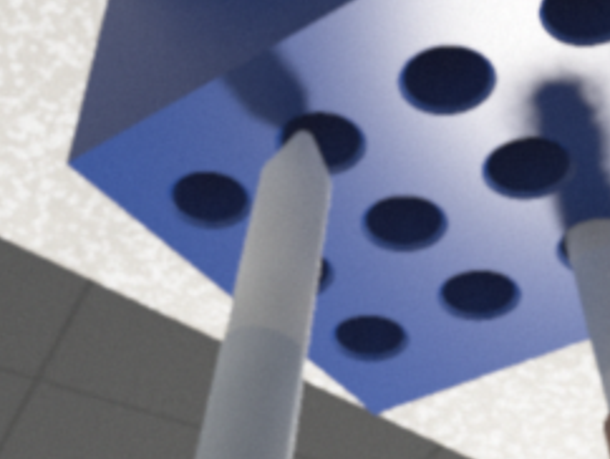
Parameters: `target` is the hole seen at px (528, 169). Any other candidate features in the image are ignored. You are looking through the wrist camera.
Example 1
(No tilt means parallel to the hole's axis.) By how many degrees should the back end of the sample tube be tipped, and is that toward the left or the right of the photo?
6.6°, toward the right.
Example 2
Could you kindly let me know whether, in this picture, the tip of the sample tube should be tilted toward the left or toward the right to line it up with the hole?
The tip should be tilted toward the left.
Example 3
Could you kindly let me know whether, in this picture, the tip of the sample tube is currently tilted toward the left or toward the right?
The tip is tilted toward the right.
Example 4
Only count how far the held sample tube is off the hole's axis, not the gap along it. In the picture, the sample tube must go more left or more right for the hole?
More right
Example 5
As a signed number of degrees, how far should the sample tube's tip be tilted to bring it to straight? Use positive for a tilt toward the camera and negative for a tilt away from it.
+4.6°
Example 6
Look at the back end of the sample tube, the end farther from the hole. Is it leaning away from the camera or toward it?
Toward it
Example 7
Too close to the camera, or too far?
Too close.
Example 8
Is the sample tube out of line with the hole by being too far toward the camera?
Yes
